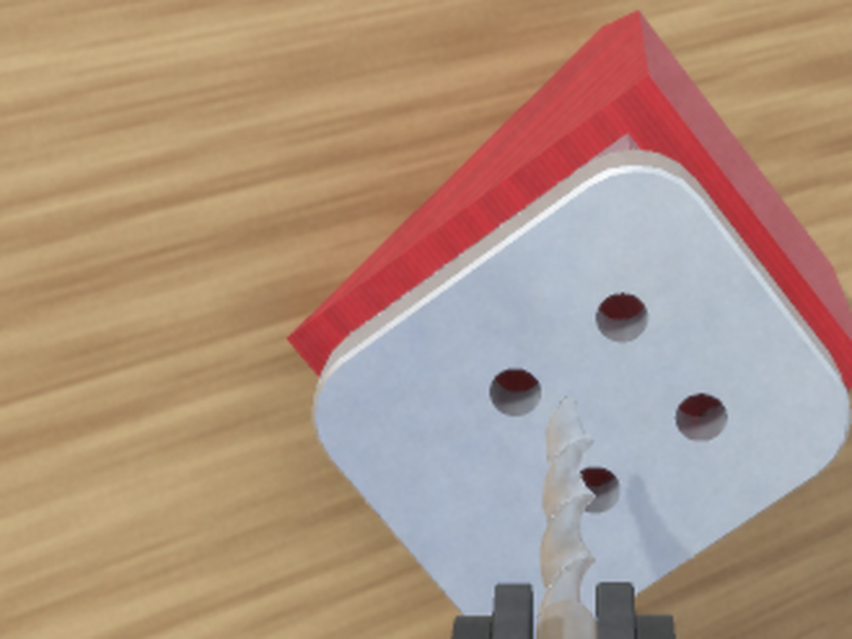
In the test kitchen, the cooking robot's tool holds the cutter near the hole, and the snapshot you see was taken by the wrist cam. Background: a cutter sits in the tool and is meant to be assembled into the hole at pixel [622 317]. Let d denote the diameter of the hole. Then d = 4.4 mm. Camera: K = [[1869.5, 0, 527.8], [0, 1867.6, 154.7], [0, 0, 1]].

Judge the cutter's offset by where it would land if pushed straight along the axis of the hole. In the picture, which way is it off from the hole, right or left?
left

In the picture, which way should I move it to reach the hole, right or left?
right

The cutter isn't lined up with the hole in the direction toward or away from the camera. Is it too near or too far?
Too far
